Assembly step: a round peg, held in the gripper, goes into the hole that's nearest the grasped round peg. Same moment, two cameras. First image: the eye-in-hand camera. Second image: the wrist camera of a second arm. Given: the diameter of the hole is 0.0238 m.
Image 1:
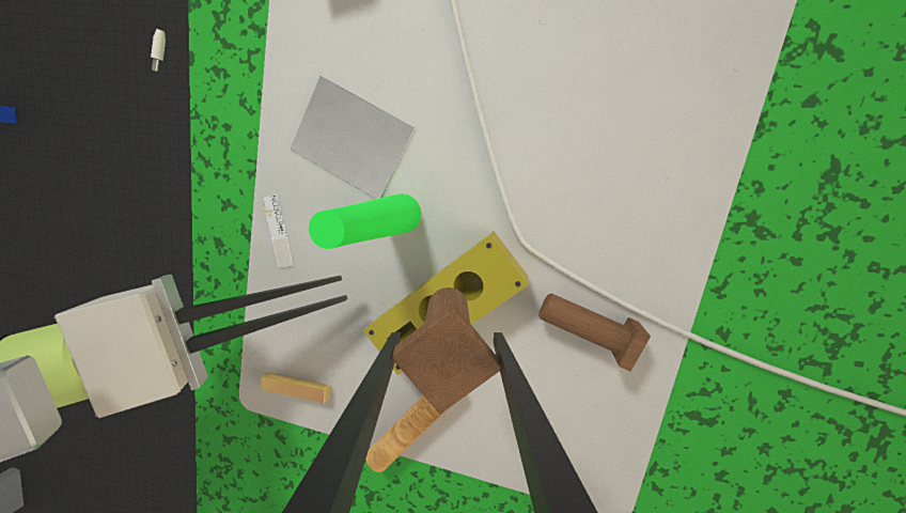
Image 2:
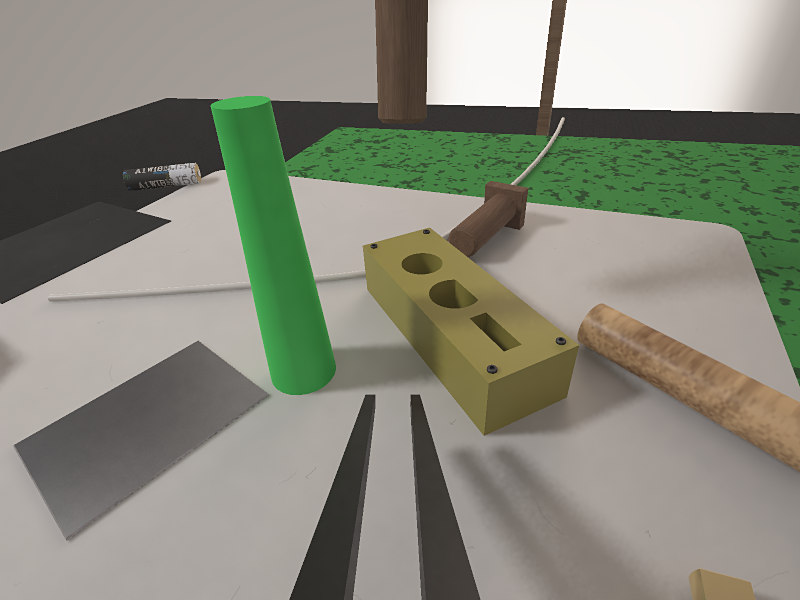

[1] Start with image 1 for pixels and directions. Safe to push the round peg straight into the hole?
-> Not yet. Tilt the round peg's tail end 10.6° left, pivoting on its tip. Move the round peg 0.7 mm right and 7.9 mm down in the image. Then slide it straight in.
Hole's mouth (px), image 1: (468, 286)
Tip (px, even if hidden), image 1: (448, 305)
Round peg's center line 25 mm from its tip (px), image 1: (447, 319)
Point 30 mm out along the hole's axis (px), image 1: (462, 296)
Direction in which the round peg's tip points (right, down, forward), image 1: [0.00, -0.17, 0.99]
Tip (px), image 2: (402, 122)
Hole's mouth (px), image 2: (421, 263)
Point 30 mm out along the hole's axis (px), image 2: (420, 215)
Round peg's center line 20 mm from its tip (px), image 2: (401, 75)
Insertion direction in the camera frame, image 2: [0.05, 0.81, 0.58]
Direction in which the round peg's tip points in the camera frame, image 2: [0.01, 0.90, 0.43]
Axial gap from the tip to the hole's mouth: 78.3 mm
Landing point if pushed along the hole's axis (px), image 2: (408, 263)
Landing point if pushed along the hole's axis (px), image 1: (467, 276)
